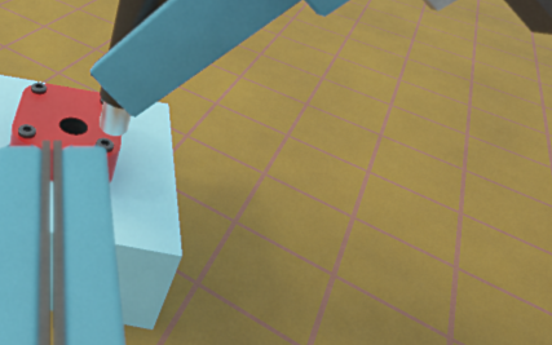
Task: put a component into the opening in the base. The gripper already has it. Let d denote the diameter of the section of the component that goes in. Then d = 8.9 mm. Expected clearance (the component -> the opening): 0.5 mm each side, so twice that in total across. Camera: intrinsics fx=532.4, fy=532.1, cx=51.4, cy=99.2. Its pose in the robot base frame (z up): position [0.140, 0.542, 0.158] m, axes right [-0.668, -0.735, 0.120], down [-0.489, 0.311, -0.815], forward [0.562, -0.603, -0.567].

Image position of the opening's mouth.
(73, 126)
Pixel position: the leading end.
(113, 126)
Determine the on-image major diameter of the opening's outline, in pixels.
29 px
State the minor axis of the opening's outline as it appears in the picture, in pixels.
18 px
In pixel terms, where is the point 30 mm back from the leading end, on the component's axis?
(134, 40)
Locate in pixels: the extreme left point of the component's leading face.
(99, 123)
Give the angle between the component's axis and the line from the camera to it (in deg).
53°
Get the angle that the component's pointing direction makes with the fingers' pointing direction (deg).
32°
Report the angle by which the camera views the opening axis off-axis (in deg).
53°
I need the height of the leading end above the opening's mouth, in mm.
11.0 mm
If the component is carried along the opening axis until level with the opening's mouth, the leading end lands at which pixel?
(106, 154)
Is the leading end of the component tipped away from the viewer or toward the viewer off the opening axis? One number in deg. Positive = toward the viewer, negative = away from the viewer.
-1
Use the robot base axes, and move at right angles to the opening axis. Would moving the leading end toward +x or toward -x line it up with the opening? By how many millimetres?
+x, 16.4 mm
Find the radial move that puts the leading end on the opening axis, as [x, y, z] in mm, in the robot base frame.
[16.4, -1.2, 0.0]
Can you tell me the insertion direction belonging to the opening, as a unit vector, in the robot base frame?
[0.00, 0.00, -1.00]
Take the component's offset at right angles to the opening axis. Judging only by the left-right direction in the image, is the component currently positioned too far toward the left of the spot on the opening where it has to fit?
No
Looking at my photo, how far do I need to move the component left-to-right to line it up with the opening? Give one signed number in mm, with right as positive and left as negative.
-12.3 mm
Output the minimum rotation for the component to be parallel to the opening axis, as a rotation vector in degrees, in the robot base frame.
[1, 1, 0]
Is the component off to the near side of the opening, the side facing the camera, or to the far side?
near
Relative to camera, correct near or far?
Far
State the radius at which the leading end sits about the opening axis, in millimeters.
16.4 mm
